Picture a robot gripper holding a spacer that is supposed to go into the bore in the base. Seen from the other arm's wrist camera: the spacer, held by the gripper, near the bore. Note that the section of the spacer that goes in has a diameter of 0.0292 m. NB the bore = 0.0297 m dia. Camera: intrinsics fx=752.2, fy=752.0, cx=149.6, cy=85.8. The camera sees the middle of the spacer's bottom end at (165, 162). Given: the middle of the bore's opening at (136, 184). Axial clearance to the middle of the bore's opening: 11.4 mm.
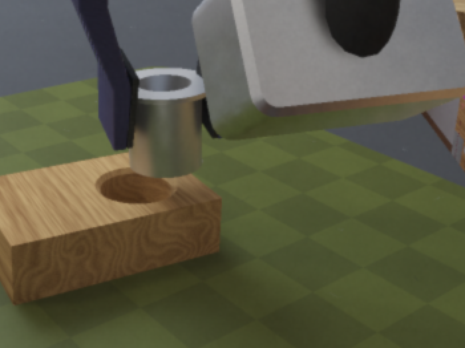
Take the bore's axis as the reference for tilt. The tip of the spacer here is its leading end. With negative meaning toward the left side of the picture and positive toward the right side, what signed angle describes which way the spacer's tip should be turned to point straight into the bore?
-3°

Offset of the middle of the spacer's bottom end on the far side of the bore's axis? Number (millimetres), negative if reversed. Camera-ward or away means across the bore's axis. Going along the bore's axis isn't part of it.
-2.7

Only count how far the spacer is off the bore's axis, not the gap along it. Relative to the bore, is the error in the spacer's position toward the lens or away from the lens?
Toward the lens

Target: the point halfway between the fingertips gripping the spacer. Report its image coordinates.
(163, 127)

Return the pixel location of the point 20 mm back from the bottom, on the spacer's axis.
(164, 115)

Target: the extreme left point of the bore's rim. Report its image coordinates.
(100, 183)

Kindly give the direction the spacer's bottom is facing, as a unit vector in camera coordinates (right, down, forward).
[0.03, 0.95, 0.31]

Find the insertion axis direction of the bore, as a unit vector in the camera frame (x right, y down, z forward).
[-0.02, 0.95, 0.32]

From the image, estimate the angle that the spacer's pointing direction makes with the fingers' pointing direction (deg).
15

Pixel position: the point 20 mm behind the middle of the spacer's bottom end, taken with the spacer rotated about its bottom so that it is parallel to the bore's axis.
(167, 116)
